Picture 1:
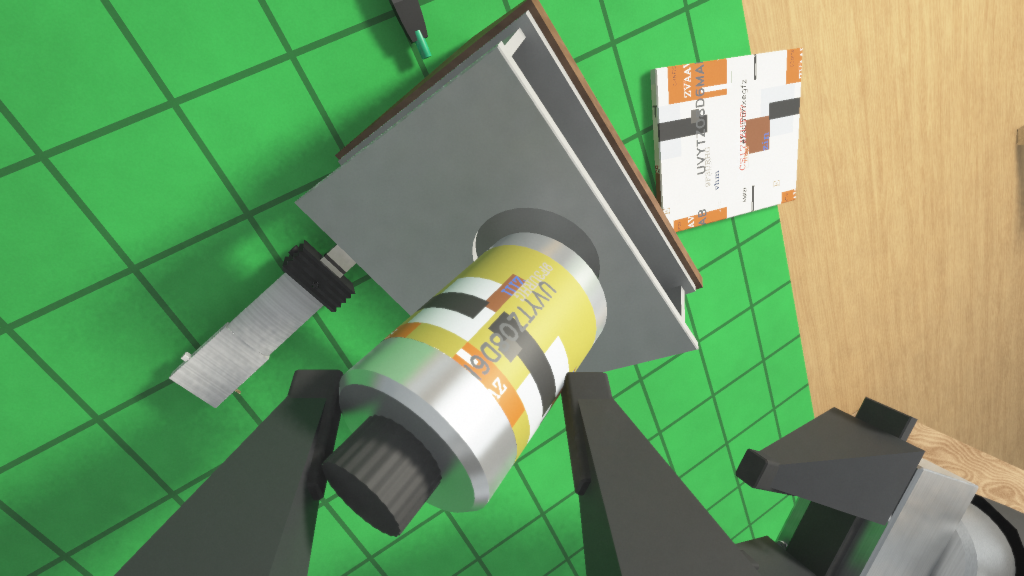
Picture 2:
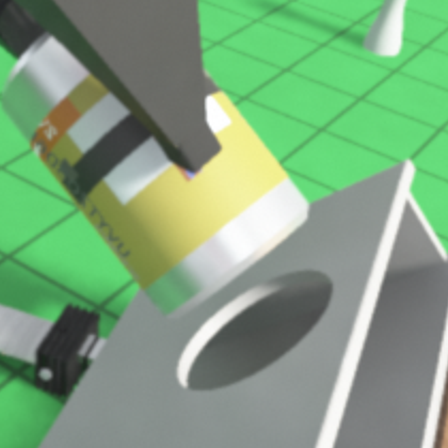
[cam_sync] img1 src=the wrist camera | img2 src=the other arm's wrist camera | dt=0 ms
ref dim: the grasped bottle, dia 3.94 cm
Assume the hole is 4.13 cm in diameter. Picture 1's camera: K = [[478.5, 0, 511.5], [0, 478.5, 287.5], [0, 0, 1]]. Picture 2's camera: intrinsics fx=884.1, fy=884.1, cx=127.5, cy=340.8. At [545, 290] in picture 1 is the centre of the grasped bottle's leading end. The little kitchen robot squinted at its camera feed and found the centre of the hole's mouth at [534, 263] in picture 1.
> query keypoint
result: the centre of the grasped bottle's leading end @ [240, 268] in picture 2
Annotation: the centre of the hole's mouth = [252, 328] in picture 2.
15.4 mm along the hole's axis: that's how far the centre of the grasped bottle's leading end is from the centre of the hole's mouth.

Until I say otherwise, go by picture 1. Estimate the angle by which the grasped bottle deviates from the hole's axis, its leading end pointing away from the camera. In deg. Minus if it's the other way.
0
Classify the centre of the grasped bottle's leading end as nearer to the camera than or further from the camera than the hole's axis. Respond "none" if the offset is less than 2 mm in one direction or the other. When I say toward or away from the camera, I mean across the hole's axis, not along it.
nearer
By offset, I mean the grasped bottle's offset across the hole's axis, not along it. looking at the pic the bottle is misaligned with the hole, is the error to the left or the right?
to the right
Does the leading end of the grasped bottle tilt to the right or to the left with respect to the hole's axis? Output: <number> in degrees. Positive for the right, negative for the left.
18
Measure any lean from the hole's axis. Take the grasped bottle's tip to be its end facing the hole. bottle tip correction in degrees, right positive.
-18
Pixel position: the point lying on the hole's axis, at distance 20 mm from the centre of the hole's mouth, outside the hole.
[520, 306]
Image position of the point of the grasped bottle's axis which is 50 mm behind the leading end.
[436, 413]
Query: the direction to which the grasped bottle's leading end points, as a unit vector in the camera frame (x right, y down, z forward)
[0.52, -0.53, 0.67]
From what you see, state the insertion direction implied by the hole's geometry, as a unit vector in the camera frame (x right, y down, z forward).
[0.24, -0.66, 0.71]
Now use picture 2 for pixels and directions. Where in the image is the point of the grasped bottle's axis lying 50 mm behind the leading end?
[98, 85]
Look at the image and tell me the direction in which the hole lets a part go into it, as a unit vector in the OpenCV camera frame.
[0.58, 0.74, 0.34]
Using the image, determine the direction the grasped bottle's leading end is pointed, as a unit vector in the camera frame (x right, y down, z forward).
[0.62, 0.79, 0.03]
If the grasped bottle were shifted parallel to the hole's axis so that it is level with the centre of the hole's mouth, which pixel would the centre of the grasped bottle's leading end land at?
[277, 321]
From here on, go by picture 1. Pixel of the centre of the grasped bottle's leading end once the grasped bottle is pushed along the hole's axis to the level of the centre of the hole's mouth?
[554, 257]
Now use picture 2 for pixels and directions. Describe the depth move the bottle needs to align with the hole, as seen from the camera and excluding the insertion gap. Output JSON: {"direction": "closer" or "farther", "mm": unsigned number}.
{"direction": "farther", "mm": 4.8}
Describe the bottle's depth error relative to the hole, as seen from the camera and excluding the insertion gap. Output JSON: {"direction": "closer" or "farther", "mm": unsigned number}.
{"direction": "closer", "mm": 4.8}
